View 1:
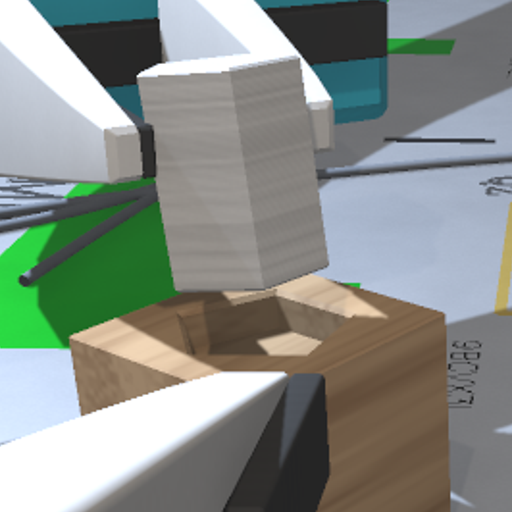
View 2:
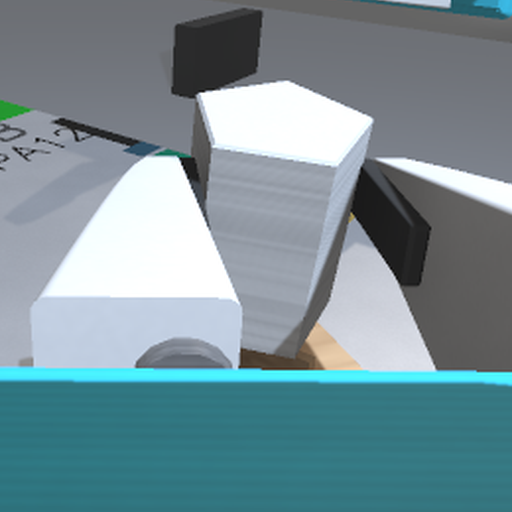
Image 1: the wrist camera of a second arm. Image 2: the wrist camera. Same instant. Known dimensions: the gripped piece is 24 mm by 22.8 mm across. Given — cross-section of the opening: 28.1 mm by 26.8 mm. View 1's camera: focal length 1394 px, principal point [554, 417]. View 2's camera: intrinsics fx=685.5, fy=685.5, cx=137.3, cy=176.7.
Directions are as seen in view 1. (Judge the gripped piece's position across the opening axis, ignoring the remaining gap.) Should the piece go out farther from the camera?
Yes

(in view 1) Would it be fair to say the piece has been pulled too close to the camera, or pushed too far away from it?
pulled

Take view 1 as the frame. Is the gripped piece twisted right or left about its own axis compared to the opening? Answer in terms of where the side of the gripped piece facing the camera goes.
left

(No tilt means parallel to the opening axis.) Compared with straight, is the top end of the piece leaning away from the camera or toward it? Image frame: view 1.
Away

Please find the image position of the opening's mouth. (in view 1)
[261, 323]

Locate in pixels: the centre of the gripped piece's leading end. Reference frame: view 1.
[249, 275]

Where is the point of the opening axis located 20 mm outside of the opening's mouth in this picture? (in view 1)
[251, 206]

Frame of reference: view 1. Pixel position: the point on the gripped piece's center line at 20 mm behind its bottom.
[229, 148]

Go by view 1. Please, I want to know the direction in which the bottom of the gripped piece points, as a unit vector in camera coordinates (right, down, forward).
[0.08, 0.94, 0.34]

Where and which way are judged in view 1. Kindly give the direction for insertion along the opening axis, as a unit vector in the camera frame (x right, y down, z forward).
[-0.01, 0.90, 0.45]

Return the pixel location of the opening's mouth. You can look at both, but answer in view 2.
[227, 375]

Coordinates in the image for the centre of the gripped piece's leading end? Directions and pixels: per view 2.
[250, 303]

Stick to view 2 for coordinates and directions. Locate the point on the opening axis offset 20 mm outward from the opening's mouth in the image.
[238, 265]

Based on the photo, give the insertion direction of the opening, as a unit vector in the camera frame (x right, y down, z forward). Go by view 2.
[-0.03, 0.92, 0.40]

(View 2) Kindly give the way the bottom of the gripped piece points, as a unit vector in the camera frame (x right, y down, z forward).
[-0.04, 0.85, 0.53]

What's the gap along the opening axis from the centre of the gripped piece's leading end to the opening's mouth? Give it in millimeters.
10.5 mm

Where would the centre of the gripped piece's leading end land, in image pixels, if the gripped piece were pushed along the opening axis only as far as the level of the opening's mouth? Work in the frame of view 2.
[244, 357]

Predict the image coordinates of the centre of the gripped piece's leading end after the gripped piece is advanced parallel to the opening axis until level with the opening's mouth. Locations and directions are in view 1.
[255, 336]

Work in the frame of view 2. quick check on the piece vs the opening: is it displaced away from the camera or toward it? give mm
away from the camera, 5.0 mm
